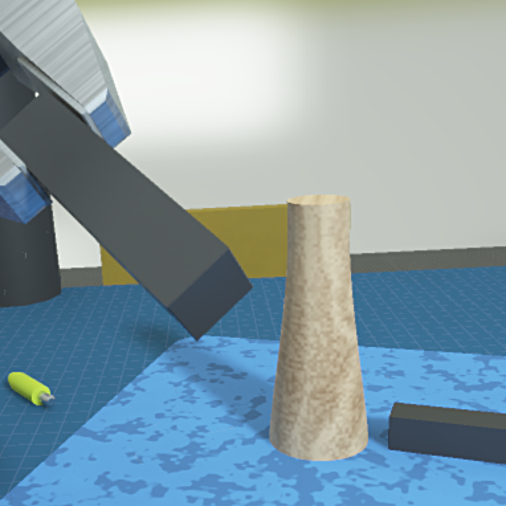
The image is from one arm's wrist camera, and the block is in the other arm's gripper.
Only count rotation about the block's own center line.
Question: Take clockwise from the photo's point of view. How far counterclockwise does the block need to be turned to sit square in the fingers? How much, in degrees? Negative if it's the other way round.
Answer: -4

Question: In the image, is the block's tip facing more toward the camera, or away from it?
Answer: toward

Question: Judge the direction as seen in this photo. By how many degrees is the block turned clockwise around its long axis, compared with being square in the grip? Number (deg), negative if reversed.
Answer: -4
